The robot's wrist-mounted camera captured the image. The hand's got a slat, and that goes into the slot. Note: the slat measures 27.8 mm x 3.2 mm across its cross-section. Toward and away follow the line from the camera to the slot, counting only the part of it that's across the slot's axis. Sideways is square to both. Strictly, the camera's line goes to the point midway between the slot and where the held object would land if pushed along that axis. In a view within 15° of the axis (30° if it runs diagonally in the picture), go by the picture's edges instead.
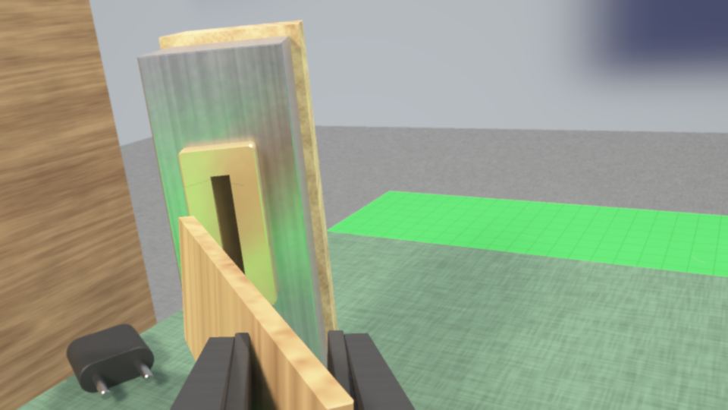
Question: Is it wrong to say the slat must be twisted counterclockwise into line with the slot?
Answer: No
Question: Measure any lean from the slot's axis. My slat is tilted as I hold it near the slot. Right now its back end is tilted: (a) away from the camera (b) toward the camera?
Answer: b
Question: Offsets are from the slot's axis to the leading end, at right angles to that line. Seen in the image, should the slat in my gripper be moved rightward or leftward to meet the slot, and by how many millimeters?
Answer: Rightward, 4 mm
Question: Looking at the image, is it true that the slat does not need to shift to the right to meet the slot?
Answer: No
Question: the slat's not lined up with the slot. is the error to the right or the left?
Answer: to the left
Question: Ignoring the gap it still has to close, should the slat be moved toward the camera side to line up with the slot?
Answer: Yes
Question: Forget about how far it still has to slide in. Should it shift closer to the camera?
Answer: Yes
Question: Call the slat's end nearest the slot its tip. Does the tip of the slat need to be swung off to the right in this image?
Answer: Yes.
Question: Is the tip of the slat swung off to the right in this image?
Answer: No.
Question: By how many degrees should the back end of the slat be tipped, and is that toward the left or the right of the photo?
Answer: 18°, toward the left.
